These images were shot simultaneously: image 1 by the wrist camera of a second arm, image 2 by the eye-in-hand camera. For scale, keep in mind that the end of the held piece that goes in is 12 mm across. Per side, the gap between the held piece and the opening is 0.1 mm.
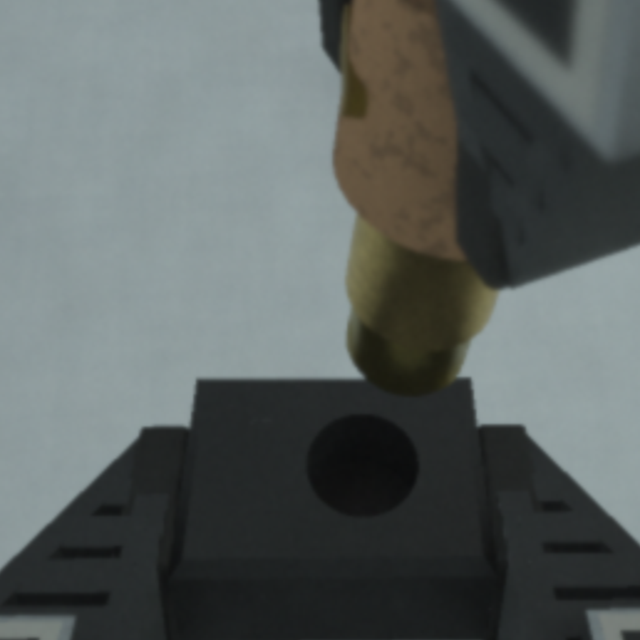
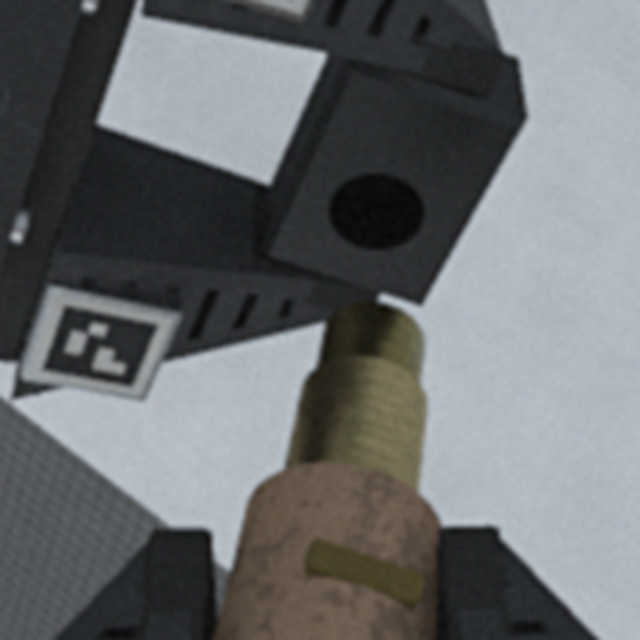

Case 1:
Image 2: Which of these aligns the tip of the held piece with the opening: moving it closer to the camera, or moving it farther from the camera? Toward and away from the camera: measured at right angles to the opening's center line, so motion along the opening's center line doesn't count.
Closer
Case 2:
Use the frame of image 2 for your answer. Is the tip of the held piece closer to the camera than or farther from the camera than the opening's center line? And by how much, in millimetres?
Farther, 4.3 mm
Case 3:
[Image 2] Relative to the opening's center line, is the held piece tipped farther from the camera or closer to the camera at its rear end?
Farther
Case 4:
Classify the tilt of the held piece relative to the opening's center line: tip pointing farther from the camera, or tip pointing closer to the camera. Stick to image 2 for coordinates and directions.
Closer
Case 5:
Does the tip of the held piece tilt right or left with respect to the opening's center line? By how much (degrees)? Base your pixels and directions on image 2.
Right, 5.2°
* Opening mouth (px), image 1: [362, 463]
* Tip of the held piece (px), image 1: [405, 345]
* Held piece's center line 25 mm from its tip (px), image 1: [449, 169]
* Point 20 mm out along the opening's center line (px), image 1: [366, 346]
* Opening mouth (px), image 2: [376, 212]
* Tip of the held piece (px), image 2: [374, 335]
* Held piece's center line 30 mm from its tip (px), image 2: [336, 568]
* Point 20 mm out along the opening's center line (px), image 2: [371, 321]
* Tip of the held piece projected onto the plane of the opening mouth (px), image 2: [378, 239]
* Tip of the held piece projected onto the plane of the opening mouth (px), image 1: [397, 447]
